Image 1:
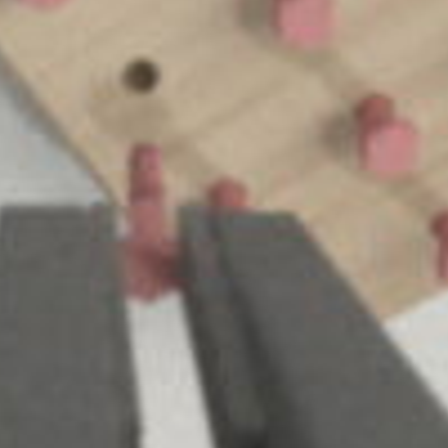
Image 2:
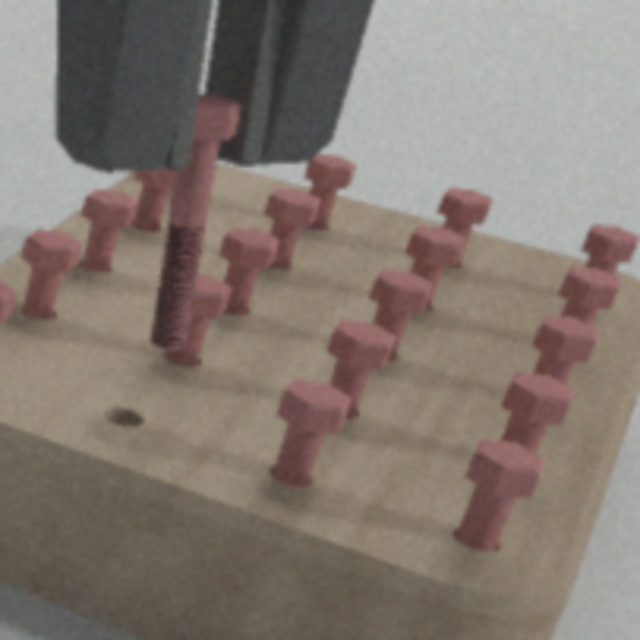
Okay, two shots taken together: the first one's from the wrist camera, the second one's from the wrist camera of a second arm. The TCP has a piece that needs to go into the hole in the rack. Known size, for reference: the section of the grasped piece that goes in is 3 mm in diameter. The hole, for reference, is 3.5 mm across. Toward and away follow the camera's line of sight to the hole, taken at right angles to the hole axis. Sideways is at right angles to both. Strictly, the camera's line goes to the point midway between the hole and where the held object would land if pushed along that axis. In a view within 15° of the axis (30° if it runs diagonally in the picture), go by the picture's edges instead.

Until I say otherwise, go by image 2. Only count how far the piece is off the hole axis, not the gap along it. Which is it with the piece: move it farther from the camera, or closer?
Move it farther from the camera, 2.3 mm.

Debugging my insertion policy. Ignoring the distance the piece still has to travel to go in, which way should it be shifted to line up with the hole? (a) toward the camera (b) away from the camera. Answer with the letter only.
b

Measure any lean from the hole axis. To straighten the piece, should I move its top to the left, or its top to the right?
Top to the right

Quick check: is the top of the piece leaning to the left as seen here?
Yes.

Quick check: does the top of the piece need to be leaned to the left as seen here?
No.

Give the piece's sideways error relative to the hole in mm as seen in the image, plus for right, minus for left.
+2.0 mm

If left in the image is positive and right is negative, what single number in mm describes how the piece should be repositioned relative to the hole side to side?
+2.0 mm
